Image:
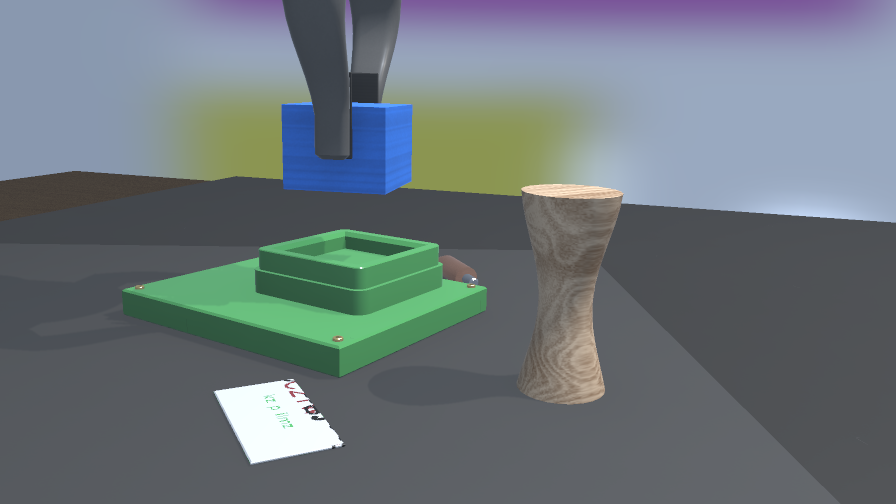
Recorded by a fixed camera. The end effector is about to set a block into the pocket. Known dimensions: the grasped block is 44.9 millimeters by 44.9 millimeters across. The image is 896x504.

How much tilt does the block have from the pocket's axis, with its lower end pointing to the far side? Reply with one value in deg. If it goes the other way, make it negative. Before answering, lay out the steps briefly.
If it were straight, the block would be seen about 82° from end-on
It's seen about 82° from end-on
Its top leans 82 - 82 = 0°
Answer: 0
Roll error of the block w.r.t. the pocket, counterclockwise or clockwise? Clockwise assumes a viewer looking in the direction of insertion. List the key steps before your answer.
Across its lower end, its midline runs from (303,182) to (399,187)
Matched to the pocket, that would run from (313,180) to (390,189)
So it's rolled about 22° counterclockwise
Answer: counterclockwise
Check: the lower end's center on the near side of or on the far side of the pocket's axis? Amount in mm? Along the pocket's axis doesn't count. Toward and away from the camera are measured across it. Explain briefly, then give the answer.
Lower end at (350,185), pocket at (350,246)
Gap along the axis ≈ 29.0 mm
Pushed straight in, it lands at (350,248)
Its miss has a component of 1.9 px to the near side
Scale that way ≈ 0.47 px/mm
Offset = 1.9 / 0.47 = 4.0 mm
Answer: 4.0 mm to the near side
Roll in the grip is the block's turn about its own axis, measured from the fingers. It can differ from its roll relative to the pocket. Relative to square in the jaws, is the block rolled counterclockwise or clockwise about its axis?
clockwise
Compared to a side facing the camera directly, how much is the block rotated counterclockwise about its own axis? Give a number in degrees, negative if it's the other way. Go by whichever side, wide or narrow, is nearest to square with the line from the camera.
-18
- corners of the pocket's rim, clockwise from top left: (276,247), (345,232), (421,244), (357,263)
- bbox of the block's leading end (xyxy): [283, 176, 411, 194]
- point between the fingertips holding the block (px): (350,153)
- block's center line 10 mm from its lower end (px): (350,162)
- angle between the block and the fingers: 0°
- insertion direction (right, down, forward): [-0.02, 0.97, 0.22]
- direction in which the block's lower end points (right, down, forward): [-0.02, 0.97, 0.22]
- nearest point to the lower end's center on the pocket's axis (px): (350,183)
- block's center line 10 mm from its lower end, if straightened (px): (350,162)
